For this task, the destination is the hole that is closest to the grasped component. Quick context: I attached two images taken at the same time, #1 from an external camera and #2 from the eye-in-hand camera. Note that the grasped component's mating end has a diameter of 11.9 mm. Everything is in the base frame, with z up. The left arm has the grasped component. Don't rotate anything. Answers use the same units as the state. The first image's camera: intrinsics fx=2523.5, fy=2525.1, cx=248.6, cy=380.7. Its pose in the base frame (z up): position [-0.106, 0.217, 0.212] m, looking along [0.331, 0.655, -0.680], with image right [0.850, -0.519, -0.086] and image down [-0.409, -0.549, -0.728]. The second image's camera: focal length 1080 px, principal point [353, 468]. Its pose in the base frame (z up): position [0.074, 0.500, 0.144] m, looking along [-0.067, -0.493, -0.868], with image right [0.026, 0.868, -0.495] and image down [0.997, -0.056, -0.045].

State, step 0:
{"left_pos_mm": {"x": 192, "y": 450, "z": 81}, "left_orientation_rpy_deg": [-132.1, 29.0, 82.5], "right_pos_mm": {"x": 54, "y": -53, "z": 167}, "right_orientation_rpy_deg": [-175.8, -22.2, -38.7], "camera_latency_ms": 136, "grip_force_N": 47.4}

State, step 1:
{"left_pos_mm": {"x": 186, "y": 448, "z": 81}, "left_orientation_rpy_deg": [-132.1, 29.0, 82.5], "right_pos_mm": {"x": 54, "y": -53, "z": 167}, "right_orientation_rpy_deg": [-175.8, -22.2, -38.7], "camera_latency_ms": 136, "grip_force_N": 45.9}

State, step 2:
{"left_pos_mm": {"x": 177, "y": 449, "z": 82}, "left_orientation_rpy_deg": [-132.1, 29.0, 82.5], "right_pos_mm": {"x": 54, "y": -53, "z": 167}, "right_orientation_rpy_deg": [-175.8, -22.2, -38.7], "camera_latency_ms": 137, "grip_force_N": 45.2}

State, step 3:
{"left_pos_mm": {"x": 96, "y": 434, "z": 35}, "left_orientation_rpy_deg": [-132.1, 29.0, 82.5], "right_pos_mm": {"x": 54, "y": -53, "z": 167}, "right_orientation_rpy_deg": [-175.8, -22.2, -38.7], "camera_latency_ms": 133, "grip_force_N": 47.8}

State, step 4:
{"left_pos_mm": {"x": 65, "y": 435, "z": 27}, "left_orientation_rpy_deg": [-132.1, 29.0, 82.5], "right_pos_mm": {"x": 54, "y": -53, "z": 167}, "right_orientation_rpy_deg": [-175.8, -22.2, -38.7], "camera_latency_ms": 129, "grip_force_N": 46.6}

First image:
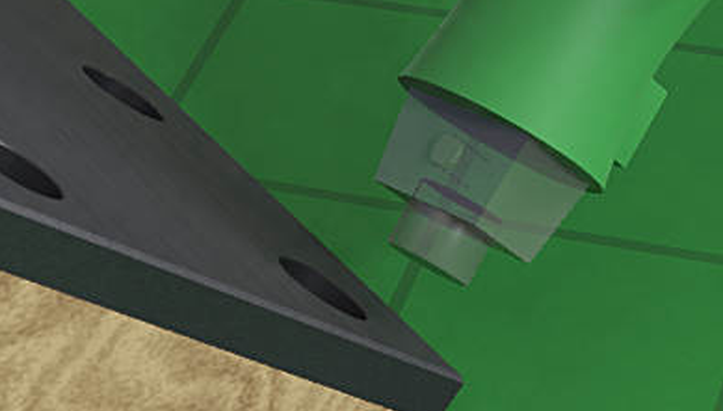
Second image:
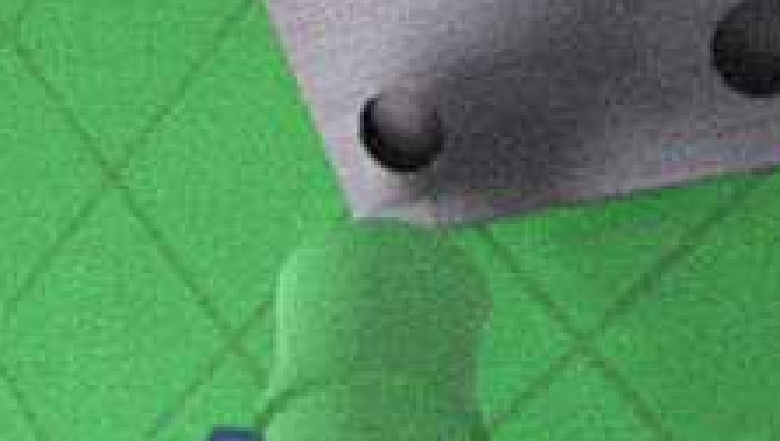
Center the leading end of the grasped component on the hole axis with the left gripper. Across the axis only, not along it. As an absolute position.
{"x": 58, "y": 438, "z": 34}
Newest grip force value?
46.6 N
